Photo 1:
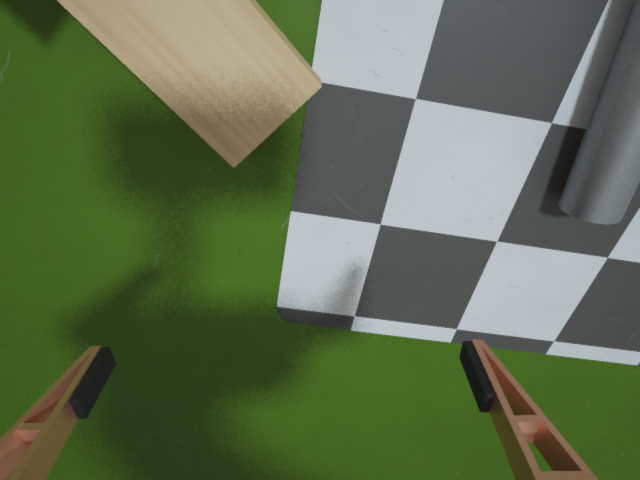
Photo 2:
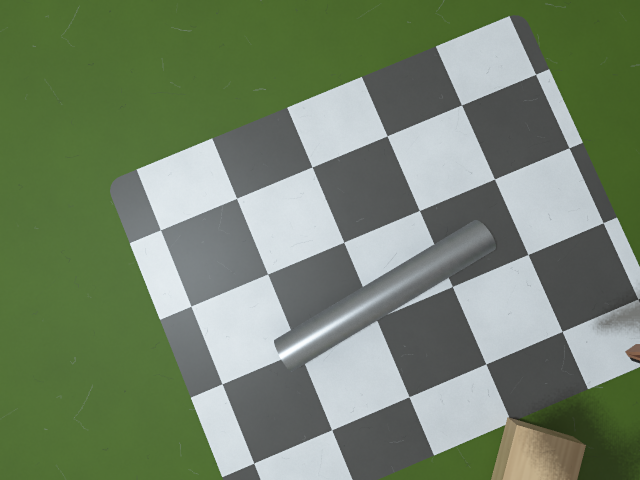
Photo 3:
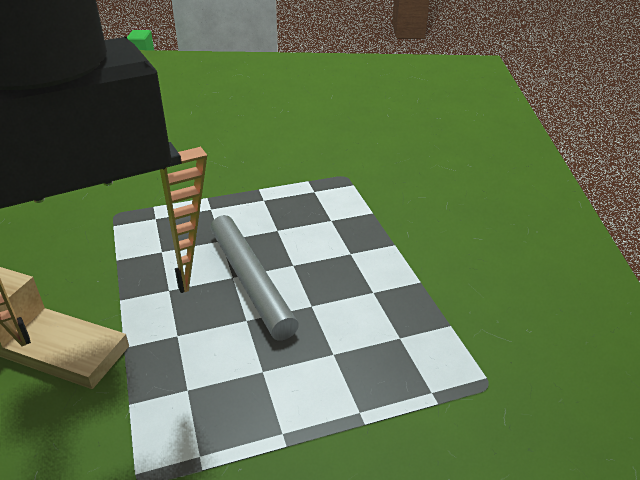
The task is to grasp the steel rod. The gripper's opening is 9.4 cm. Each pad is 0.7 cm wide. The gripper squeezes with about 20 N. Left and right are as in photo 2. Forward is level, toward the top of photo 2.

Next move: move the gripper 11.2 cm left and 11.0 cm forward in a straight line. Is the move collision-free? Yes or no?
Yes
